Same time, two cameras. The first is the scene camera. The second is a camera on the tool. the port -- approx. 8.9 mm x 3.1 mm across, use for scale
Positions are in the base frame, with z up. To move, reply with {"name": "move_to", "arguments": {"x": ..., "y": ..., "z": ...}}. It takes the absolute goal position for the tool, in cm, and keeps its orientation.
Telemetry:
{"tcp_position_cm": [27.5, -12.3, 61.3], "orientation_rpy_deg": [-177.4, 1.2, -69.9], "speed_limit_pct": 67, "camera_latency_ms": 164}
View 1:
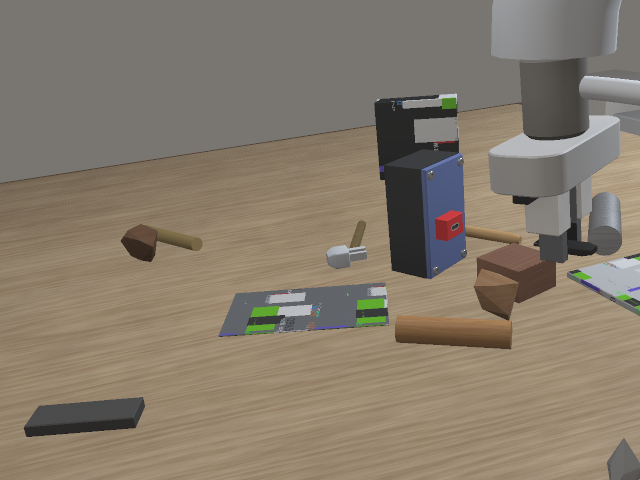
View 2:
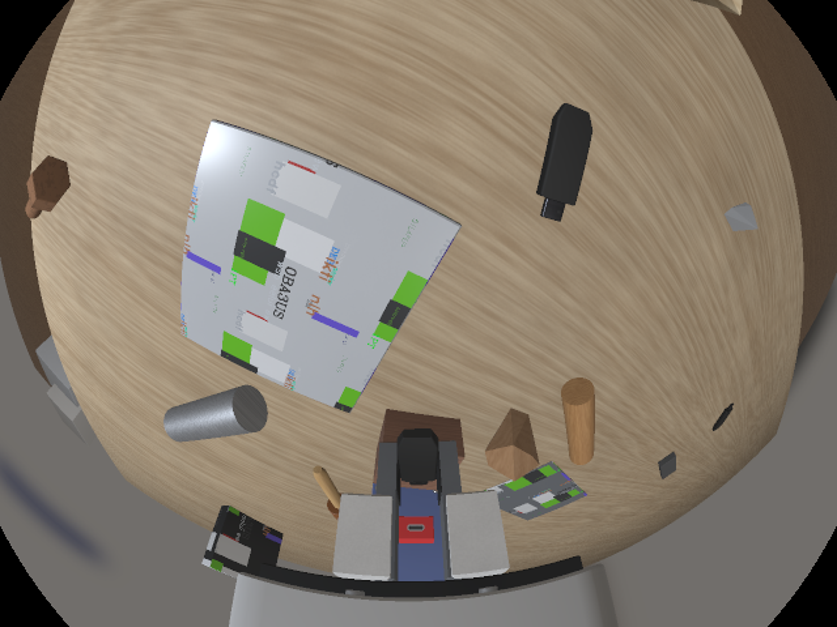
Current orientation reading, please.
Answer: [-177.4, 1.2, -69.9]
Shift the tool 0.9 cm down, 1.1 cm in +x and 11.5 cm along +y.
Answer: {"name": "move_to", "arguments": {"x": 28.6, "y": -0.8, "z": 60.4}}
